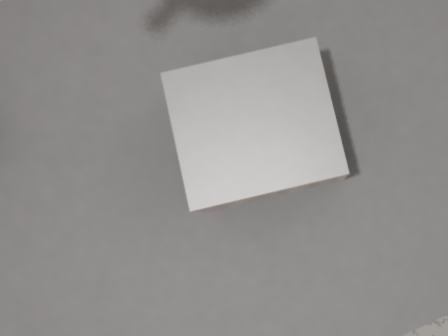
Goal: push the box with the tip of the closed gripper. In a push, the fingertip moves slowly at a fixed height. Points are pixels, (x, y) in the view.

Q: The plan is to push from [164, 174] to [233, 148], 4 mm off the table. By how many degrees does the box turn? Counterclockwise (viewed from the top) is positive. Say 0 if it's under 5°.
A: 0
